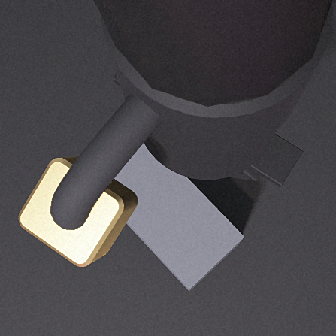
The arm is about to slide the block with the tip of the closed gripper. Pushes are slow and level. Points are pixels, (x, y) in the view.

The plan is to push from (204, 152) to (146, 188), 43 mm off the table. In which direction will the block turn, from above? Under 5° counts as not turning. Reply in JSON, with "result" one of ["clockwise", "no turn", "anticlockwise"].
{"result": "anticlockwise"}
